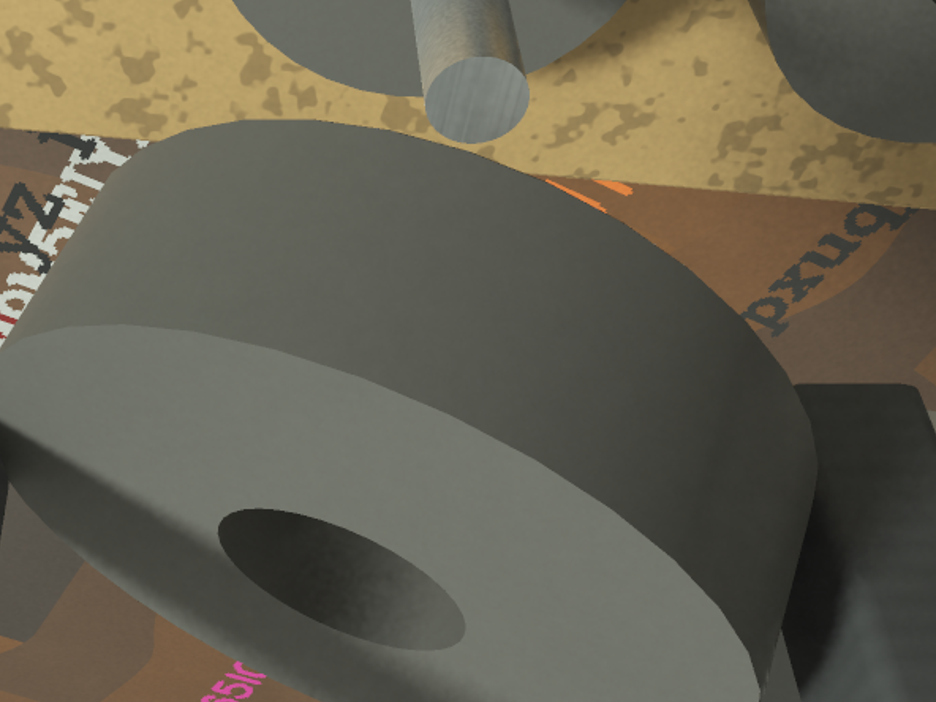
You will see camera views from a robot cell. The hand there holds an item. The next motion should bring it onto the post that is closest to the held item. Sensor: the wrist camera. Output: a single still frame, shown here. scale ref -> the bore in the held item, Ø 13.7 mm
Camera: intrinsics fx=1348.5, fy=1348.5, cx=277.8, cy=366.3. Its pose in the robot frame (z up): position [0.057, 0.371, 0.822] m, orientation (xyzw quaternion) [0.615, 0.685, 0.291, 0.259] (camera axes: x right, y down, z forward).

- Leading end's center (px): (422, 391)
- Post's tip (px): (477, 101)
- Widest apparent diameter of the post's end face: 106 px
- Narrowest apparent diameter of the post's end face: 85 px
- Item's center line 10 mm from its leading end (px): (355, 543)
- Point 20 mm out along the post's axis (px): (512, 294)

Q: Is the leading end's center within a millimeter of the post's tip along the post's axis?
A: No
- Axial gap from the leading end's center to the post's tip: 28.2 mm
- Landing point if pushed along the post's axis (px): (391, 97)

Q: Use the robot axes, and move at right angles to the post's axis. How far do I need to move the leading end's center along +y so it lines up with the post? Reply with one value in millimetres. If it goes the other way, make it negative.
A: 6.0

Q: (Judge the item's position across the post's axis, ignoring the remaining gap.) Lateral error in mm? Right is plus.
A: -5.9 mm

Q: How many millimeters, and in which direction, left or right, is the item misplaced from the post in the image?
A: 5.9 mm, left

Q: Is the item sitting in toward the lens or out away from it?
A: in

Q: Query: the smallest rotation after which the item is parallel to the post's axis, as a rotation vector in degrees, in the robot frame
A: [-22, -15, 0]

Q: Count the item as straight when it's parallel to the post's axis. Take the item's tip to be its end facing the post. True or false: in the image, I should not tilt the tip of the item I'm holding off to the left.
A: False

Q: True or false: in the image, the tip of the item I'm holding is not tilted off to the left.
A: True

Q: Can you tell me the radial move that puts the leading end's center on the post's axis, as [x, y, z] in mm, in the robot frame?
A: [-0.4, 6.0, 0.0]

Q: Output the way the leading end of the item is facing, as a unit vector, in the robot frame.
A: [-0.25, 0.38, -0.89]

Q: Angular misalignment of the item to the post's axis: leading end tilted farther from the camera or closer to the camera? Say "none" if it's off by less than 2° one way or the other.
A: Closer

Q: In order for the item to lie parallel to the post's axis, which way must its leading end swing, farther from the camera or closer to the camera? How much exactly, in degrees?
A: Farther, 8°
